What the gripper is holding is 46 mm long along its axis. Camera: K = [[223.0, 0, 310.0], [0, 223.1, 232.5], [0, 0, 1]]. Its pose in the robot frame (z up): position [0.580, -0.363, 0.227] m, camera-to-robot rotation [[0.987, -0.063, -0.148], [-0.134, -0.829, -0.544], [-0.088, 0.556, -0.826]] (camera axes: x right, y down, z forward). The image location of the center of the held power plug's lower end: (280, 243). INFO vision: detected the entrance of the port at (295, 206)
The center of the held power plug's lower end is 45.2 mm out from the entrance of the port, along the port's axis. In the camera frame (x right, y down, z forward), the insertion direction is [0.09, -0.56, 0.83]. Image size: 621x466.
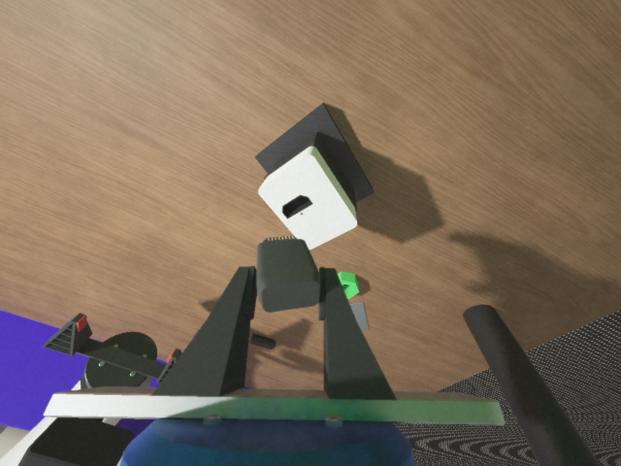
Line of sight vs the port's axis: 28 deg
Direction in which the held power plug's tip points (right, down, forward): [-0.20, -0.38, 0.90]
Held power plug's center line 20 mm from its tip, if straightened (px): (272, 268)
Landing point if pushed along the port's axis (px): (293, 206)
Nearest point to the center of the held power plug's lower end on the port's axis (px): (283, 243)

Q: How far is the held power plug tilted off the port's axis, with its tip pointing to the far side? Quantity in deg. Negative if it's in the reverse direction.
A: 16

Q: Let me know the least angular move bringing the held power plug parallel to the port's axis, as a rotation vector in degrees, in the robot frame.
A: [9, -18, 0]

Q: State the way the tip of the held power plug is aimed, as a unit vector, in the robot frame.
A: [-0.31, -0.15, -0.94]

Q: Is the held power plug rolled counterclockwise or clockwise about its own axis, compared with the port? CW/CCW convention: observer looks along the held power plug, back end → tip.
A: Clockwise

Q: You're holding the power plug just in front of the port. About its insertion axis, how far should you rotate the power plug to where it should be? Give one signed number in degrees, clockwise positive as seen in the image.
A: -36°

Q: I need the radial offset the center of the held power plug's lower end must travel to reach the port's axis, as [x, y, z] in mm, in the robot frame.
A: [1.6, -0.2, 0.0]

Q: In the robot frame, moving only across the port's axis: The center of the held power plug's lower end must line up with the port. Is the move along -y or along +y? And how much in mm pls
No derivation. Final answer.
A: 0 mm

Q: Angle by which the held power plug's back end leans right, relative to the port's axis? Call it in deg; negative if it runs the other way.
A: 12

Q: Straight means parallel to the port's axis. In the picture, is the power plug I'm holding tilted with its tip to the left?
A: Yes

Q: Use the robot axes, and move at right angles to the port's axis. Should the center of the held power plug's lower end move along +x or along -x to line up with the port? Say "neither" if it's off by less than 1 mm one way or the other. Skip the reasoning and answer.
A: +x

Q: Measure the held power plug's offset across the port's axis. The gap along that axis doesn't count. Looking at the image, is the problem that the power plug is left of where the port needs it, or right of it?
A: It's left of it.

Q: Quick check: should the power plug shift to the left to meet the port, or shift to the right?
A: It should shift to the right.
